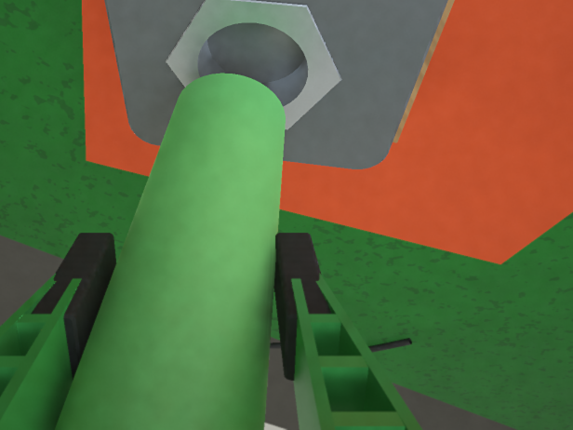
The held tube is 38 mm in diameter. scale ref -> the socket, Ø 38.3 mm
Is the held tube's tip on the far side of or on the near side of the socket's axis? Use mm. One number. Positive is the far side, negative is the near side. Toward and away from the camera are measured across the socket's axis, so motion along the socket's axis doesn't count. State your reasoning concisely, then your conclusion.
Leading end at [230, 117], socket at [252, 71]
Gap along the axis ≈ 11.0 mm
Pushed straight in, it lands at [234, 96]
Its miss has a component of 28.3 px to the far side
Scale that way ≈ 2.18 px/mm
Offset = 28.3 / 2.18 = 13.0 mm
Answer: 13.0
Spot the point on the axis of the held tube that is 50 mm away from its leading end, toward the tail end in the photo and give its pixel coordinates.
[201, 250]
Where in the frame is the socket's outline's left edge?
[197, 60]
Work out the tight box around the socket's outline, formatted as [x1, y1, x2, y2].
[197, 22, 308, 112]
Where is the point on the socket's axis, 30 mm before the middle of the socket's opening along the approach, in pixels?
[240, 132]
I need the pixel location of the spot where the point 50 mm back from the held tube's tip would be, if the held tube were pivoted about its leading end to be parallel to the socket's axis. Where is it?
[201, 250]
